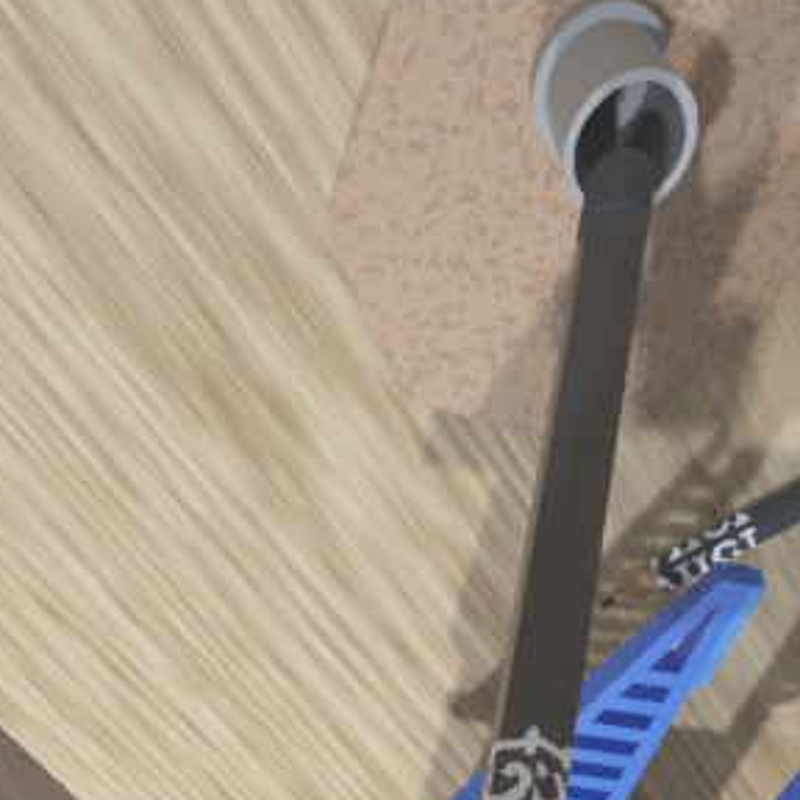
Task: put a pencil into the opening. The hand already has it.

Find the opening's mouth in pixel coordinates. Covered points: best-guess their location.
(628,146)
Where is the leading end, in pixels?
(621,176)
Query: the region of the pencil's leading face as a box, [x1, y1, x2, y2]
[594, 150, 648, 202]
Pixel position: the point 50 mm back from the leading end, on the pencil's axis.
(577,451)
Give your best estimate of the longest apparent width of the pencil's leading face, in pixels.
59 px
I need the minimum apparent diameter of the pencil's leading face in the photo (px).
47 px
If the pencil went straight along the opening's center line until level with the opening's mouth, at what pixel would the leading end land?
(618,170)
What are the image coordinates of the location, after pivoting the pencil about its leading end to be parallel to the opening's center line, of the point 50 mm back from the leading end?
(669,293)
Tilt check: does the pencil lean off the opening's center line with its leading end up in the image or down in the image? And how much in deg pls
Up, 21°
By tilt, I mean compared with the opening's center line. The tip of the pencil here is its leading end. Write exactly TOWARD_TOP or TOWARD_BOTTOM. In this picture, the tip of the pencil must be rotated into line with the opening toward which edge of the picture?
TOWARD_BOTTOM
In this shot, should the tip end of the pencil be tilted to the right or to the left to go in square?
It should be tilted to the left.
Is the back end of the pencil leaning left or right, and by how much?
Left, 5°
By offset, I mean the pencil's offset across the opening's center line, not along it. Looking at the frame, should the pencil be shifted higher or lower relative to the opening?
Higher
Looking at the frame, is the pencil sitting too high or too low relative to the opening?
Too low
